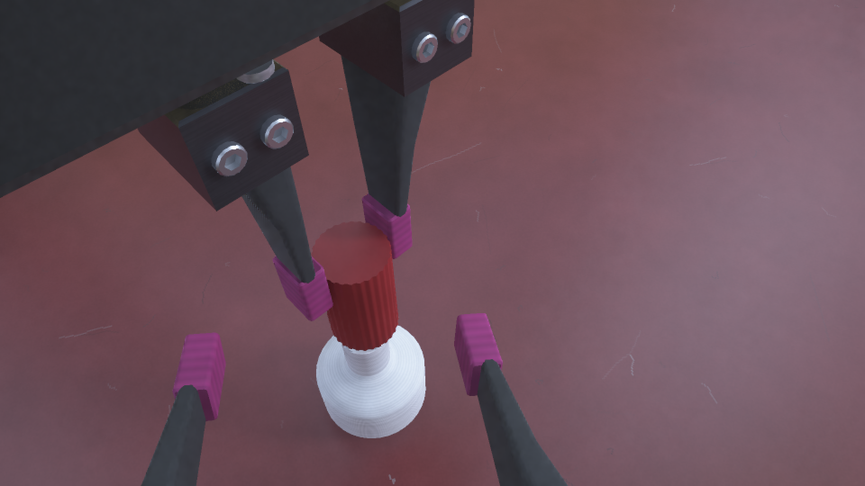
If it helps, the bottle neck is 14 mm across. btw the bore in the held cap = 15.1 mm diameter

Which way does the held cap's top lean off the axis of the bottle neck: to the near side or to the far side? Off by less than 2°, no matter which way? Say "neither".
neither
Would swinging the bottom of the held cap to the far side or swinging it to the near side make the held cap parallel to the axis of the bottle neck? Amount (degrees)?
0°
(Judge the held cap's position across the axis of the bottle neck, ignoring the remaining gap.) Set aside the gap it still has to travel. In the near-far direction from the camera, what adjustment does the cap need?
Move it farther from the camera.
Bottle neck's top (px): (363, 332)
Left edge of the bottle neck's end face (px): (339, 337)
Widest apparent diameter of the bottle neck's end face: 48 px
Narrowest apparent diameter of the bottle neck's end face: 41 px
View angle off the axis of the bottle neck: 30°
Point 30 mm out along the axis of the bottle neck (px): (351, 274)
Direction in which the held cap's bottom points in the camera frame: [0.02, 0.62, 0.79]
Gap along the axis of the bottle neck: 10 mm
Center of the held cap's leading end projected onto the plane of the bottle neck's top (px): (368, 337)
